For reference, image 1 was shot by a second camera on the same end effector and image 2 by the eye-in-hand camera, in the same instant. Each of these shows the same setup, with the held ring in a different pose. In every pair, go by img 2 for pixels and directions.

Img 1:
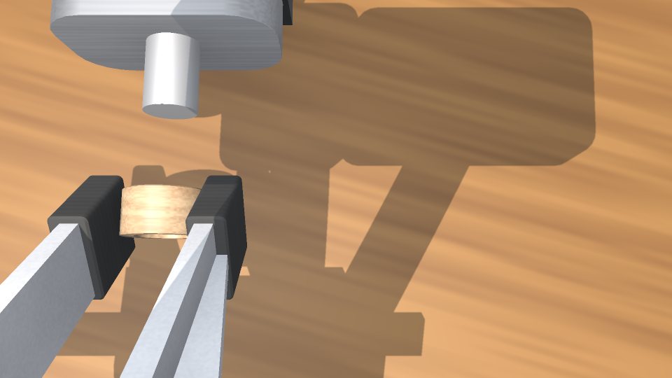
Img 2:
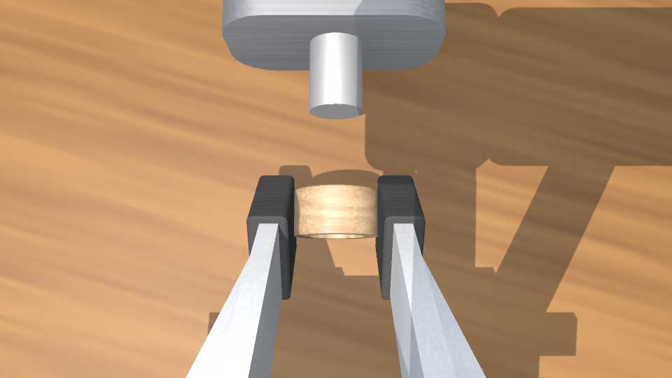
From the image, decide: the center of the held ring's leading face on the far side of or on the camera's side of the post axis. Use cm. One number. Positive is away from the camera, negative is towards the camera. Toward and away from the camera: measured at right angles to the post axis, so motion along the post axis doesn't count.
0.0
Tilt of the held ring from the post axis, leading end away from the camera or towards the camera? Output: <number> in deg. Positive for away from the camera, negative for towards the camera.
0
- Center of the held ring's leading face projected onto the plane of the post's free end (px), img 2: (335, 111)

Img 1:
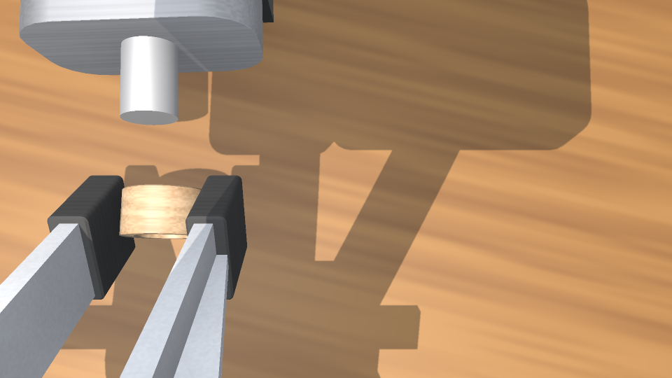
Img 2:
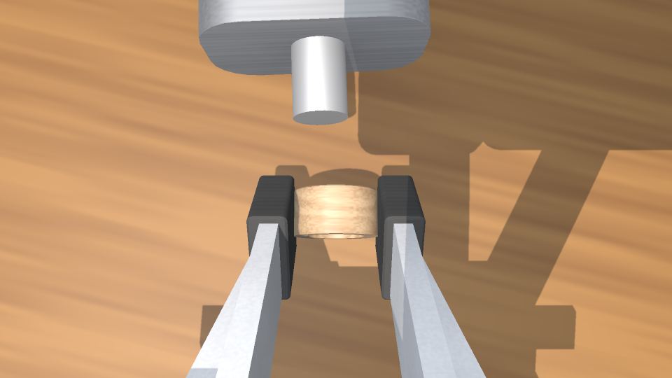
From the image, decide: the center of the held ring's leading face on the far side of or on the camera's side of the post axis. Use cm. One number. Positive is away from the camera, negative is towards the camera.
+0.4
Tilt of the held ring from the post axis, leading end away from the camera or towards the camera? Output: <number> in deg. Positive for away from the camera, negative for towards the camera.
+1
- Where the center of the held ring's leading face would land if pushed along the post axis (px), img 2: (333, 121)
